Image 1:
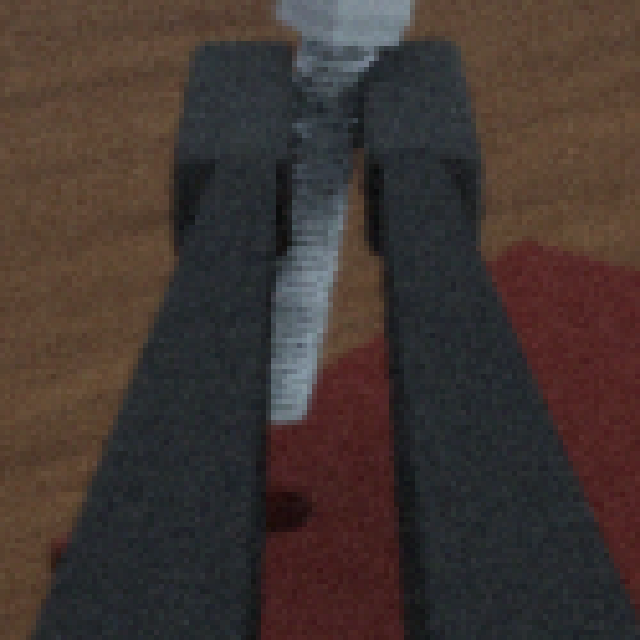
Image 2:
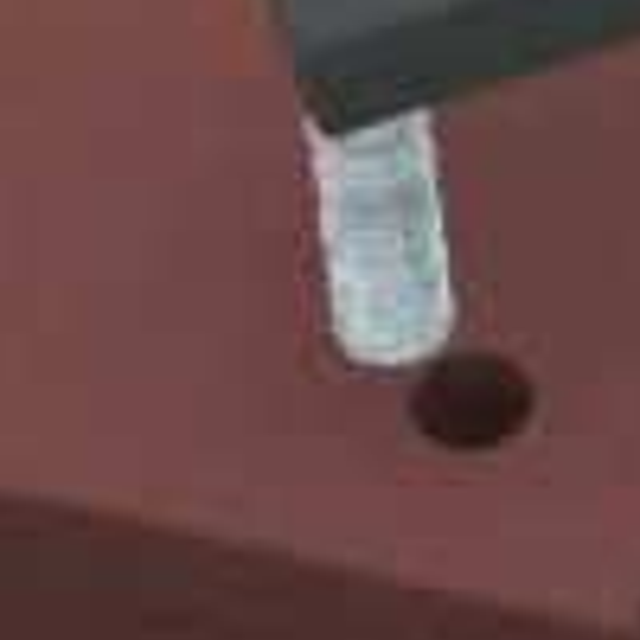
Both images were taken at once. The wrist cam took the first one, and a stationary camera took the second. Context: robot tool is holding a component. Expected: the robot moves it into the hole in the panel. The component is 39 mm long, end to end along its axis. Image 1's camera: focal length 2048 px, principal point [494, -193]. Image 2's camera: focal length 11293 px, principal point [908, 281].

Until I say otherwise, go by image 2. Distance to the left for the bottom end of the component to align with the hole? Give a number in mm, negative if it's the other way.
-3.1
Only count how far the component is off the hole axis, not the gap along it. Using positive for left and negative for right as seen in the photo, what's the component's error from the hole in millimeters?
+3.1 mm
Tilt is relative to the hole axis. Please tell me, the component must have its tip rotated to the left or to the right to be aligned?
To the right.
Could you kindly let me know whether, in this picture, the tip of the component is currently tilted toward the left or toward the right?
The tip is tilted toward the left.
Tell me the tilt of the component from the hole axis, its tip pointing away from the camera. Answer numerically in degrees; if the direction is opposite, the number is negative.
-10
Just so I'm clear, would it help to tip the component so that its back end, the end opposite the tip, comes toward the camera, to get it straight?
Yes
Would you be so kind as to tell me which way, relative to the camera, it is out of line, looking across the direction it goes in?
Toward the camera
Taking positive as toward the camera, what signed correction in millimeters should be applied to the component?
-0.6 mm
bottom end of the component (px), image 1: [272, 403]
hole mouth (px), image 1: [274, 511]
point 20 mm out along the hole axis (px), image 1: [274, 278]
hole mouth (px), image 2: [471, 401]
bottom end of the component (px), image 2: [394, 328]
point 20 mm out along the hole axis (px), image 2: [420, 151]
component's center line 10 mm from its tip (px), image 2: [375, 176]
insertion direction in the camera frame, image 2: [0.10, 0.63, 0.77]
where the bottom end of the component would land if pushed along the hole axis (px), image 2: [414, 422]
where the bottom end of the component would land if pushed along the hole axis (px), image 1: [273, 490]
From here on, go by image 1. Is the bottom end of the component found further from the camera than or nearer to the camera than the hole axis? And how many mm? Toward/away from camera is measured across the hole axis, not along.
further, 3.1 mm
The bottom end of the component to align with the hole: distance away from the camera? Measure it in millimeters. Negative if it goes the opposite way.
-3.1
